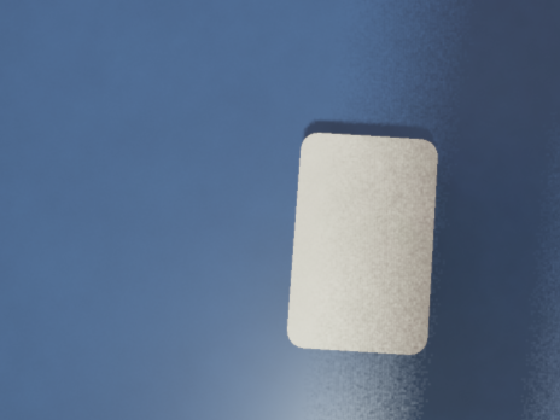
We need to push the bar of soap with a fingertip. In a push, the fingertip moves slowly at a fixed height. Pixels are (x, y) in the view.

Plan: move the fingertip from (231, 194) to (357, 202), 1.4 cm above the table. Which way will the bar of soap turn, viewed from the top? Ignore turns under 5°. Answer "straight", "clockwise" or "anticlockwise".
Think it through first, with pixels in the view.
In the view, it goes mostly right.
The center of mass is at (364, 242).
The push's line passes above the center of mass.
Pushing right, above the center of mass, turns it clockwise.
Answer: clockwise
